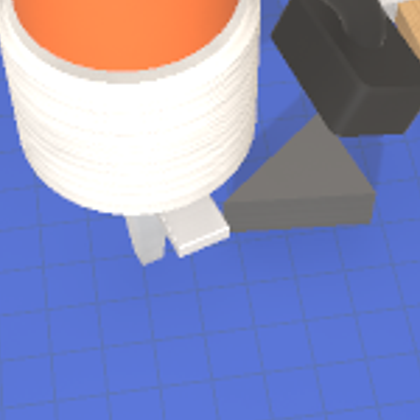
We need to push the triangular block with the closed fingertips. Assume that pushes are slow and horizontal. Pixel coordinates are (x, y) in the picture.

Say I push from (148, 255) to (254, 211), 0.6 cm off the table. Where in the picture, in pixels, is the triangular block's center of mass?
(305, 183)

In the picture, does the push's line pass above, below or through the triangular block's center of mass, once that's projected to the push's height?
Through it

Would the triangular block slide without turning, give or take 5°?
Yes.
